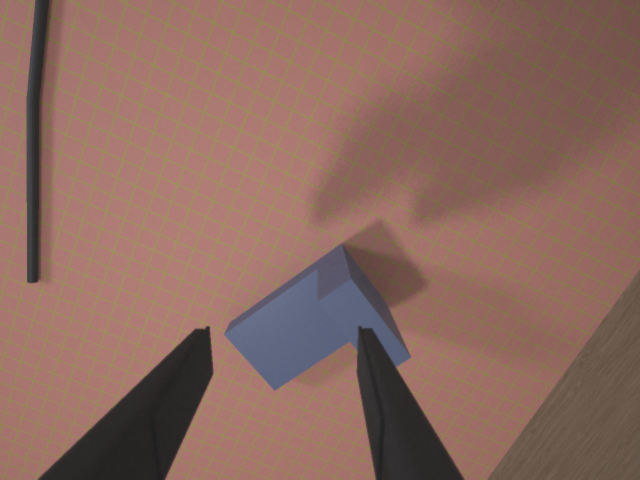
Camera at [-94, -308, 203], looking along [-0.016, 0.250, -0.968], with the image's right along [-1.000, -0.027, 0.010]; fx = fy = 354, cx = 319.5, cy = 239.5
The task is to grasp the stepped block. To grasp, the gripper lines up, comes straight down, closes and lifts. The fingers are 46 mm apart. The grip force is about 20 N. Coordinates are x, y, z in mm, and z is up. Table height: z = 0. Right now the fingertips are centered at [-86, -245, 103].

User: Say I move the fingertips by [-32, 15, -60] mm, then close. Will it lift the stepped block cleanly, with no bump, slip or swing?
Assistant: Yes.
